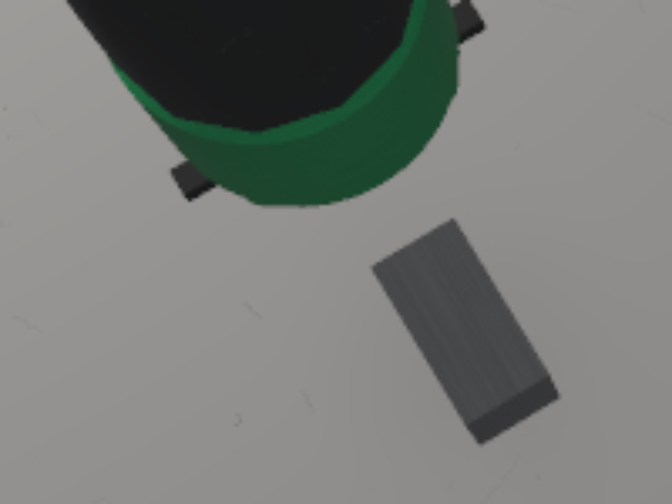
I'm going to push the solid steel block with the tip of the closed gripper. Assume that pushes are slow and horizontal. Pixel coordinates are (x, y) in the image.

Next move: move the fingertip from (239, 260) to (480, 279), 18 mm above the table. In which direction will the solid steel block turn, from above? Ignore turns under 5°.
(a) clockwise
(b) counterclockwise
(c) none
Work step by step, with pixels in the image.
In the image, it goes mostly right.
The center of mass is at (467, 333).
The push's line passes above the center of mass.
Pushing right, above the center of mass, turns it clockwise.
Answer: a
